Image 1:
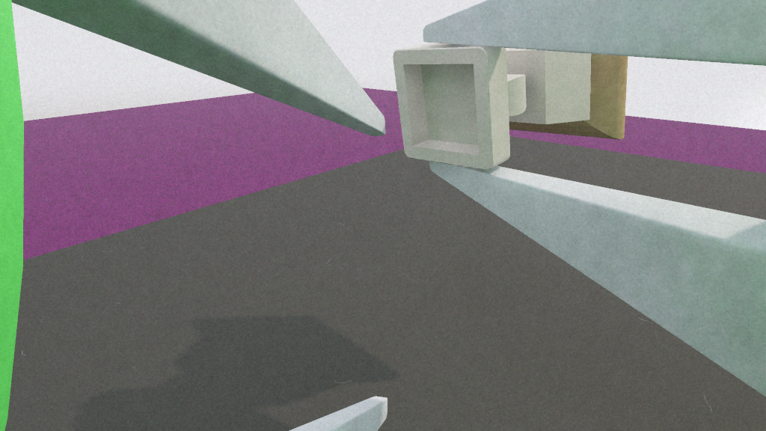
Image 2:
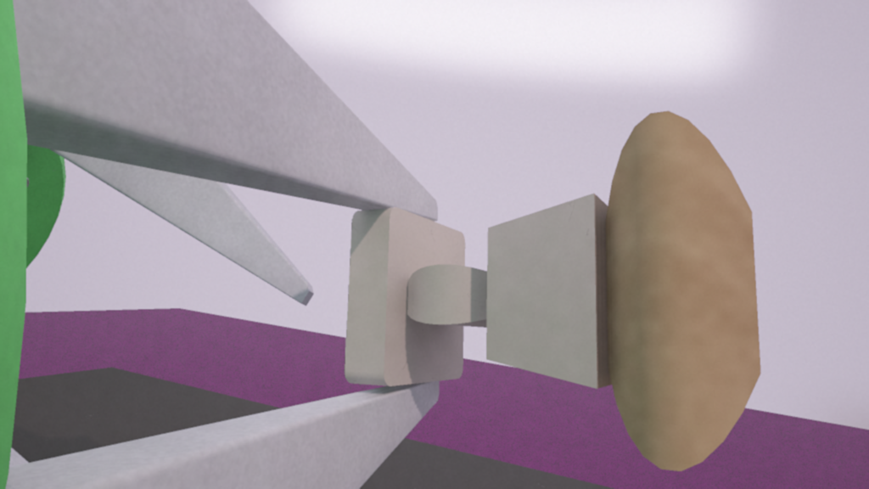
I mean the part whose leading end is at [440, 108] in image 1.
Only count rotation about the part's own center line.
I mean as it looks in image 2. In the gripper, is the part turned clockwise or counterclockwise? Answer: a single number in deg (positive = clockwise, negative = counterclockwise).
4
